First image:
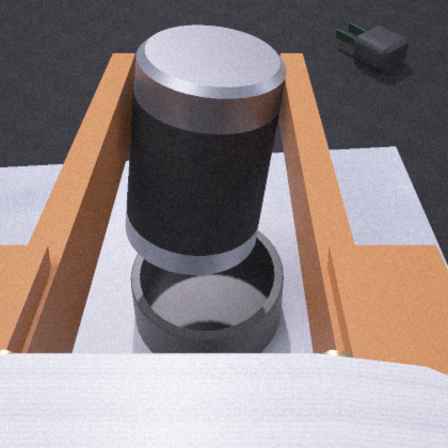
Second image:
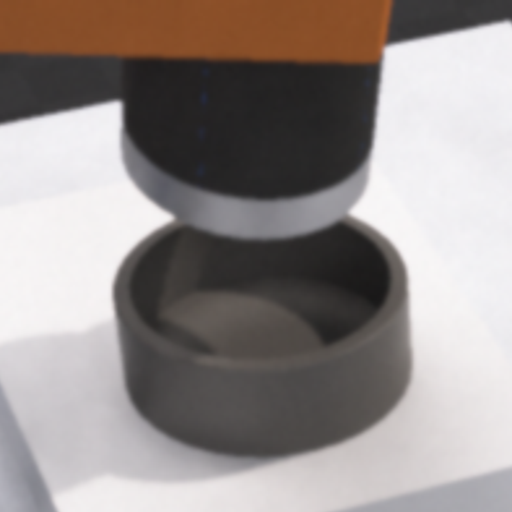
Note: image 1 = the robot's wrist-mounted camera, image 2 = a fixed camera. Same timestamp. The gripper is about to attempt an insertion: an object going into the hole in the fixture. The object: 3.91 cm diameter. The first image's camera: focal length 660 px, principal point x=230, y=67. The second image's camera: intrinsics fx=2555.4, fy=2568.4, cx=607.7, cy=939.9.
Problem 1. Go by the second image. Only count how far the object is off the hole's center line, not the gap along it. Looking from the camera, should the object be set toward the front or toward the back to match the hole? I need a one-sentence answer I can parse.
It should be set toward the front.
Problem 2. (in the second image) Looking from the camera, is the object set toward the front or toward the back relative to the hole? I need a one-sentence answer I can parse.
It is set toward the back.
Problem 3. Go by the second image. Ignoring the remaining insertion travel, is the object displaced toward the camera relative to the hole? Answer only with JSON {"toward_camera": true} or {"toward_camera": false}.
{"toward_camera": false}
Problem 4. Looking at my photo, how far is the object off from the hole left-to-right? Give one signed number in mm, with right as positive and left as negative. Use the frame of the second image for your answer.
-1 mm
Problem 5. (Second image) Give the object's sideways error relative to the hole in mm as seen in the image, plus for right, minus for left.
-1 mm
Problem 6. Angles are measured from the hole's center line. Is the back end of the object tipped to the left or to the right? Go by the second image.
right
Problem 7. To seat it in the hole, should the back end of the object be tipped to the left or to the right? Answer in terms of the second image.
left
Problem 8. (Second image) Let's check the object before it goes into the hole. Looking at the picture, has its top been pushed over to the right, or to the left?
Right
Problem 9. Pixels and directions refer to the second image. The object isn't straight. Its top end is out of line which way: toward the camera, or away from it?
toward
